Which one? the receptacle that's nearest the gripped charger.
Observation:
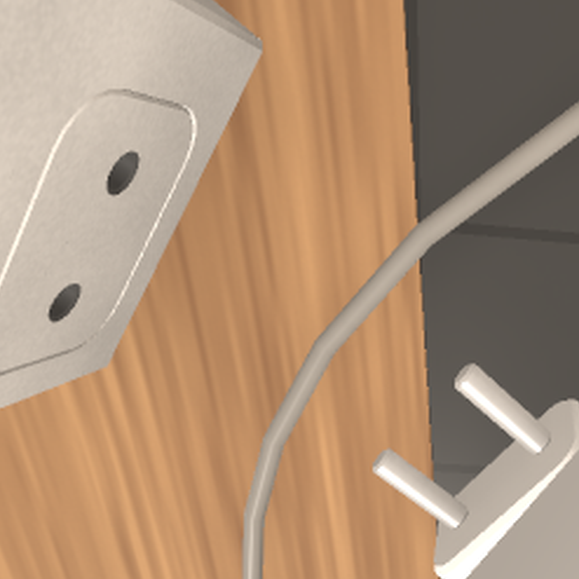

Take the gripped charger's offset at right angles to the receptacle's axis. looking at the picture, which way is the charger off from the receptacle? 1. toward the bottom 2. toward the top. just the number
2
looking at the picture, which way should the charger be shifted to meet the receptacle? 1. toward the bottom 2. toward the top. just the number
1
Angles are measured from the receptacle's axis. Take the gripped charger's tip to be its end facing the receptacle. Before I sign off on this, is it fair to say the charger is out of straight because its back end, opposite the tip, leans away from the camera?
Yes
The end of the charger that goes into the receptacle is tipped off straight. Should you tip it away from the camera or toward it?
away
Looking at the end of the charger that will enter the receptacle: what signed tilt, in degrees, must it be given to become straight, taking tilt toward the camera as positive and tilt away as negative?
-11°
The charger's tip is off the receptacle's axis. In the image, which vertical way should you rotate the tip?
Down
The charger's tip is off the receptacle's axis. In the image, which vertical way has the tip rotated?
Up
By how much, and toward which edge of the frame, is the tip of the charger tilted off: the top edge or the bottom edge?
4° toward the top edge
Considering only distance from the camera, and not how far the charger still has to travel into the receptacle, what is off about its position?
It is too close to the camera
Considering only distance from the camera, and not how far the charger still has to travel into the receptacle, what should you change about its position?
Move it farther from the camera
